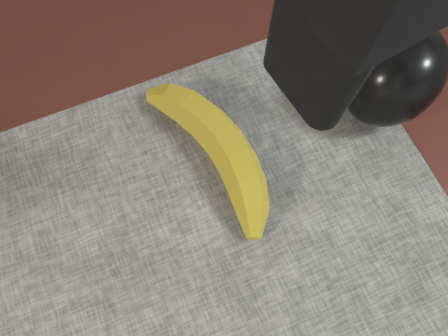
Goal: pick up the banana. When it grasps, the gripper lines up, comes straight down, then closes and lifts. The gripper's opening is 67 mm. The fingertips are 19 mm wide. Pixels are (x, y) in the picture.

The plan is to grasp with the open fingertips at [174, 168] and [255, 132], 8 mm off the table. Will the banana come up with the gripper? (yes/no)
yes
